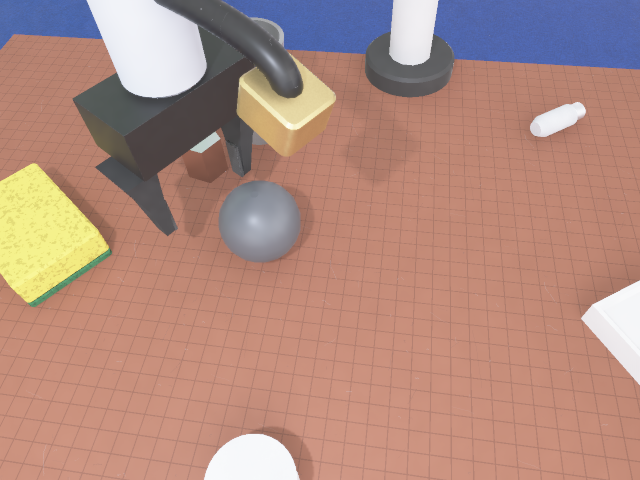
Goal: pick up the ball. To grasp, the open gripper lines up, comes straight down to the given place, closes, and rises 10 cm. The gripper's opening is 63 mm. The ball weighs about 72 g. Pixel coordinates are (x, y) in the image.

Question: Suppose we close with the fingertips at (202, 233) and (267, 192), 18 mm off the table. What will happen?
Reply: It slips out as the fingers close.
